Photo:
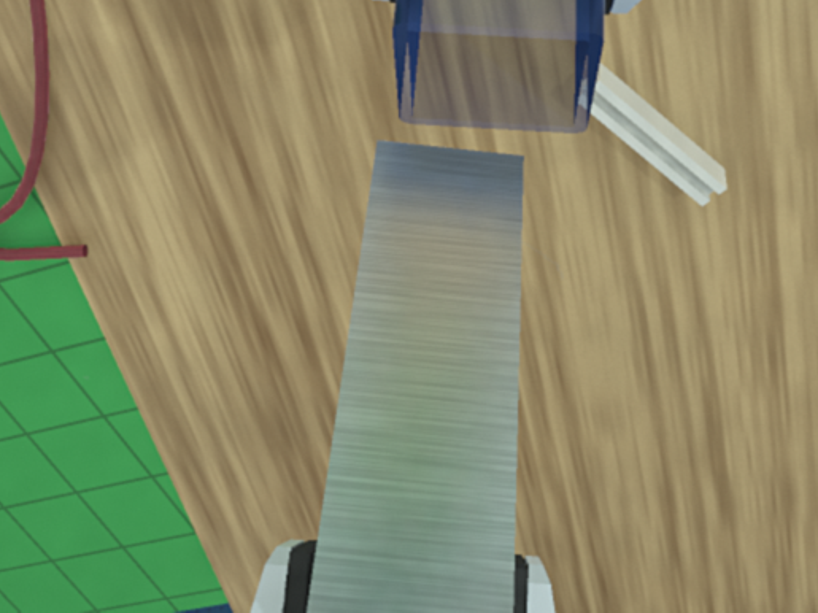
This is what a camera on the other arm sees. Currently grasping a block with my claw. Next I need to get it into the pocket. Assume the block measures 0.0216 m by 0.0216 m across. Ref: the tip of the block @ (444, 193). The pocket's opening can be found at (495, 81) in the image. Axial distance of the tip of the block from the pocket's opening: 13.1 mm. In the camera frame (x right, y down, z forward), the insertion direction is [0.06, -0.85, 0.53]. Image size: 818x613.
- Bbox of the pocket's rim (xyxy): [407, 30, 589, 127]
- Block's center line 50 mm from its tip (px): (417, 498)
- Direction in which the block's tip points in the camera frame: [0.05, -0.65, 0.76]
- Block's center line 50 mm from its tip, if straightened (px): (418, 540)
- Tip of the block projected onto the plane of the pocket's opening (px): (450, 117)
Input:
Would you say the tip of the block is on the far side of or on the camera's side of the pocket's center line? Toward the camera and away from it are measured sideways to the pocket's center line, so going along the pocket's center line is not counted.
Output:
Far side
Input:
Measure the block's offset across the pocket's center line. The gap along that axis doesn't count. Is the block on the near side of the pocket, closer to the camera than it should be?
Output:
No
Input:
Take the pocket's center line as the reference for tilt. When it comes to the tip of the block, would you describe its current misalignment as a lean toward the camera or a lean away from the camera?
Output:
Away
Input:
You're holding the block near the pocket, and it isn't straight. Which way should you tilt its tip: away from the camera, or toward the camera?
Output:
toward
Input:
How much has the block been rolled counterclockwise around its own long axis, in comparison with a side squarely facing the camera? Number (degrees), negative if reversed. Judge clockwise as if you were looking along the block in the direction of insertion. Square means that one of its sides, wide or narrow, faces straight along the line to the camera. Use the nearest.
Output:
-1.6
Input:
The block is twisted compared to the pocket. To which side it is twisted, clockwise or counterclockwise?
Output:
Clockwise
